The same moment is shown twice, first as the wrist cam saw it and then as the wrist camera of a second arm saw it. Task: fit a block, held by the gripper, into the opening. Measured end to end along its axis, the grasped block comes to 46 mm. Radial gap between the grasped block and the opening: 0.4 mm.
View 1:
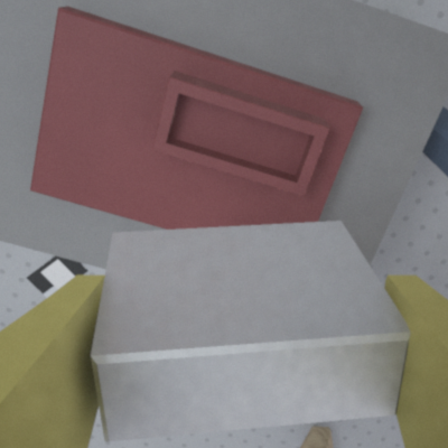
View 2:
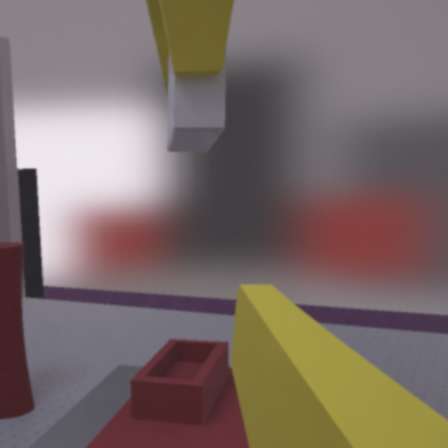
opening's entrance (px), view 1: (240, 139)
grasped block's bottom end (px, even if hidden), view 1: (229, 260)
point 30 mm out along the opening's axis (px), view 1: (239, 162)
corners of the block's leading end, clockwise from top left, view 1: (117, 234), (335, 222), (330, 283), (125, 296)
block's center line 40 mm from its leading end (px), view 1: (251, 369)
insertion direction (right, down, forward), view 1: [0.00, -0.44, 0.90]
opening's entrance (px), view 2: (183, 358)
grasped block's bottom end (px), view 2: (192, 142)
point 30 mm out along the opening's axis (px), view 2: (182, 291)
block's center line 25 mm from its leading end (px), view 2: (194, 81)
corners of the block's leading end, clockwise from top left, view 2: (176, 130), (221, 130), (206, 152), (169, 151)
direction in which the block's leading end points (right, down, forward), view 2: [-0.02, 1.00, 0.02]
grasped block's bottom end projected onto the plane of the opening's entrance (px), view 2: (197, 359)
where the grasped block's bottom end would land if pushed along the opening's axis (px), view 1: (235, 154)
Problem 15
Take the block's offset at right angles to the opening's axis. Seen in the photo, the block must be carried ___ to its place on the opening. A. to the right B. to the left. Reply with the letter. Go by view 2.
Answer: B
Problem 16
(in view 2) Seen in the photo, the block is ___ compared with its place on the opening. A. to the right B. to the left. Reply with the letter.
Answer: A
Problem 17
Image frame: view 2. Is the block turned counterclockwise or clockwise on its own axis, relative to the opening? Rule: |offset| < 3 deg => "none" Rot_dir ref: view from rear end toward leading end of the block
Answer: counterclockwise
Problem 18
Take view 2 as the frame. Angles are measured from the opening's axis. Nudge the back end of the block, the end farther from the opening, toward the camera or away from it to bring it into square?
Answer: Toward the camera
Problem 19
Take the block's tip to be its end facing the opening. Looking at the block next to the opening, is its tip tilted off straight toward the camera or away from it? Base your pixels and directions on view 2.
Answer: Its tip is tilted off toward the camera.
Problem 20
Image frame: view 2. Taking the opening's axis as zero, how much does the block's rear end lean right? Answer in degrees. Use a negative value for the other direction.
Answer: +2
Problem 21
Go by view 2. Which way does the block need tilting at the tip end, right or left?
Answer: Right
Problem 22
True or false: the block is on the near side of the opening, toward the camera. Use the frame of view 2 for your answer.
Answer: True
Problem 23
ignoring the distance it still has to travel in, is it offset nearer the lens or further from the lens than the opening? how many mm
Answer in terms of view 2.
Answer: nearer the lens, 1 mm
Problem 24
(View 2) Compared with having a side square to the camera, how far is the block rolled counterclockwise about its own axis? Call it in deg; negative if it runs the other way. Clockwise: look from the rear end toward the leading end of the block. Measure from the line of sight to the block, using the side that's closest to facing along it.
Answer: +5
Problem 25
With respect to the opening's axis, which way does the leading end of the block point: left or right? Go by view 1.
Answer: left
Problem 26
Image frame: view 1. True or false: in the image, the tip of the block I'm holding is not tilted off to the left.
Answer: False
